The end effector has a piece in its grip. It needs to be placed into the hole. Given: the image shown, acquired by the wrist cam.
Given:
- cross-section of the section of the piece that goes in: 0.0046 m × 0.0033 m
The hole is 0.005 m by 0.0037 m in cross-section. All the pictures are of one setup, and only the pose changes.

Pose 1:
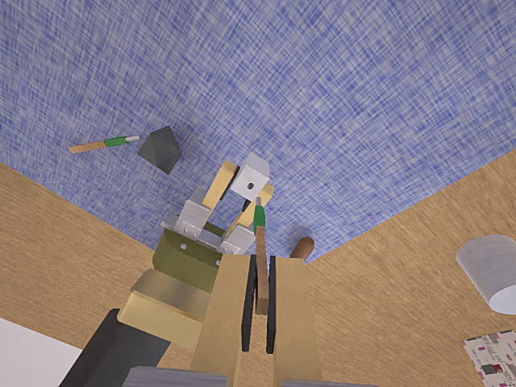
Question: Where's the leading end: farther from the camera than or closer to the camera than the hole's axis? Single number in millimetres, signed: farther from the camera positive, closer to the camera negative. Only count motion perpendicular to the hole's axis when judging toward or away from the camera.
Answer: 7.4
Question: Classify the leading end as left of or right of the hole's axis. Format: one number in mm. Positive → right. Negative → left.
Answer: 6.2
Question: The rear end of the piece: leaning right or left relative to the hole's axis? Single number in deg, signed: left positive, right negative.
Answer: -3

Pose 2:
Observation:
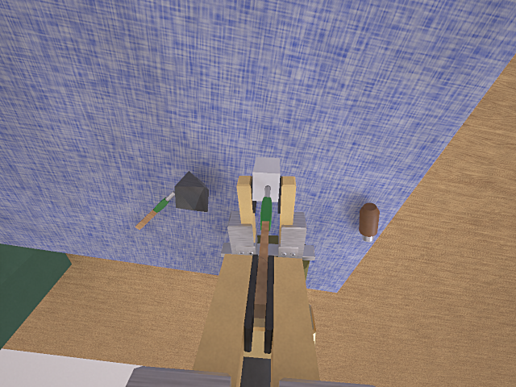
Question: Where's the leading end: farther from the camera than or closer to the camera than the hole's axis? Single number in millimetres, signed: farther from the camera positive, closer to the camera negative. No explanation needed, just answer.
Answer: 0.0
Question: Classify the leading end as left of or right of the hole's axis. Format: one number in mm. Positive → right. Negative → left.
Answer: 0.0
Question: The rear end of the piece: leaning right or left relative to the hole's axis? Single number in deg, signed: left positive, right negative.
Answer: 0

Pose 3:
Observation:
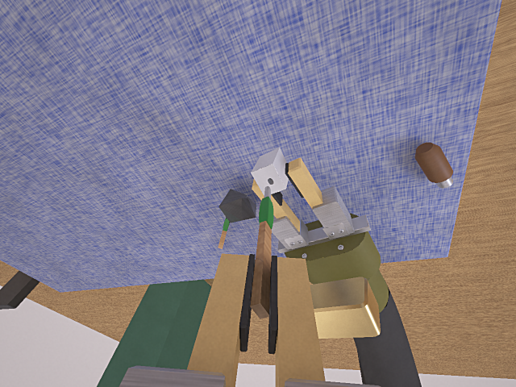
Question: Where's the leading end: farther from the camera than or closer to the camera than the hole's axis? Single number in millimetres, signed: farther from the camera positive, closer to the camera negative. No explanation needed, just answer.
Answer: 0.1
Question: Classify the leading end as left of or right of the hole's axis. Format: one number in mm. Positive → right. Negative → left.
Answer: 0.1
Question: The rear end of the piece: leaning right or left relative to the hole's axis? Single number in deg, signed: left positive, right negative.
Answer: -7

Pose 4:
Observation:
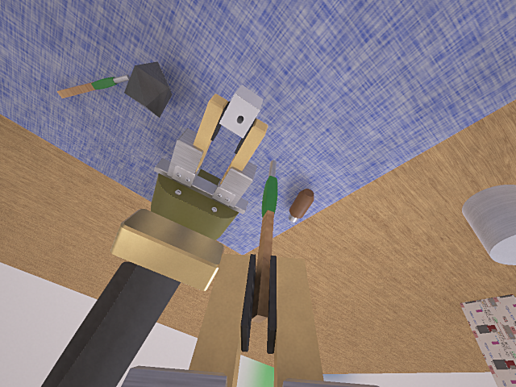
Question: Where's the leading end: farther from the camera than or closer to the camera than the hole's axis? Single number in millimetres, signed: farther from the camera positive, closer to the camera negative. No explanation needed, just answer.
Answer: 14.4
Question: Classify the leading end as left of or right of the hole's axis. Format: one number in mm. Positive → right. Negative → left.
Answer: 24.7

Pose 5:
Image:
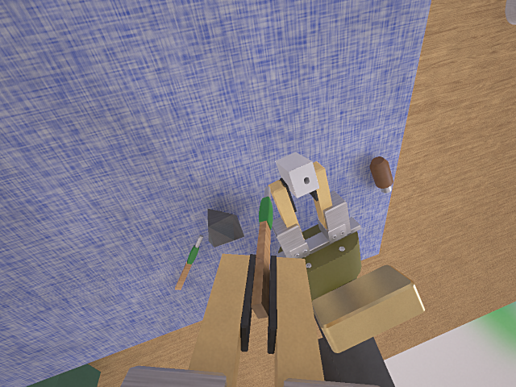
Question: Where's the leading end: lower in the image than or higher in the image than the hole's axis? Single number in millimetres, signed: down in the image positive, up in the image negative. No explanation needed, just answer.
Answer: 3.5
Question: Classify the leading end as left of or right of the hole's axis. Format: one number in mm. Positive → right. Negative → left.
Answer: -26.4
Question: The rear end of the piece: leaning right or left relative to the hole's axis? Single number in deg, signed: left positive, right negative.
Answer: 16

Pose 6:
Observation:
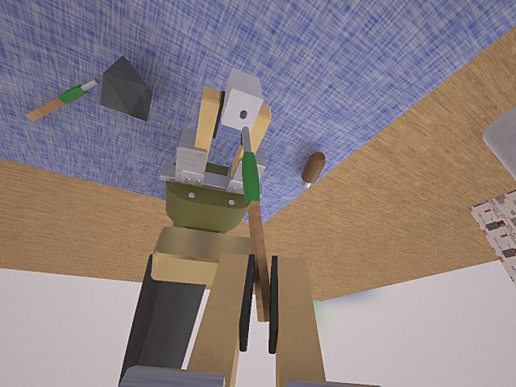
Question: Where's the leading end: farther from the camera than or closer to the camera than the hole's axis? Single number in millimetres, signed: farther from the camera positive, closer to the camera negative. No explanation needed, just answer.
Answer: 1.7
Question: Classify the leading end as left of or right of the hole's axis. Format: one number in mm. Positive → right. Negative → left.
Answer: 0.3
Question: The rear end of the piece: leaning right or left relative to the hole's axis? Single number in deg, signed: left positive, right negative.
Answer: -2

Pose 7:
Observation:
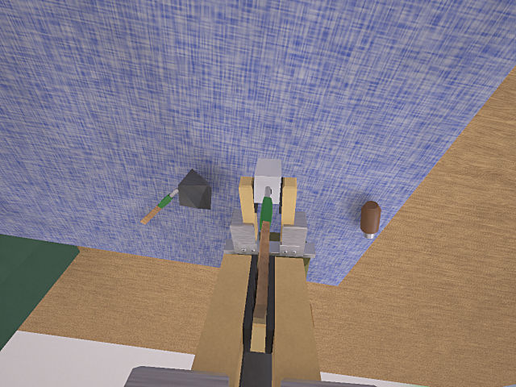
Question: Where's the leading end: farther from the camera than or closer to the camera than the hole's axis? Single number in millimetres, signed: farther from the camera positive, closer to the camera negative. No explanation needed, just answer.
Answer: -2.5
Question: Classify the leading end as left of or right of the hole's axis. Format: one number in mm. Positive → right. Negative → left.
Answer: -0.9
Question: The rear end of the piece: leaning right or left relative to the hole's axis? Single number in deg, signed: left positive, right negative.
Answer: -1

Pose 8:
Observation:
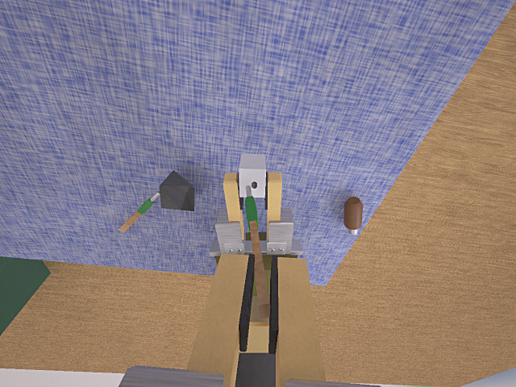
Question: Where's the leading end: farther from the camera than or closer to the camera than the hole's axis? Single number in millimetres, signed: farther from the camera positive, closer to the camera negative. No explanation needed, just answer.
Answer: 1.4
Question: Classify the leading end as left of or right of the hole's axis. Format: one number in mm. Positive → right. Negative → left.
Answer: -3.8
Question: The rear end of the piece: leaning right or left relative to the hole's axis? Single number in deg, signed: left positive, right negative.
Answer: -6
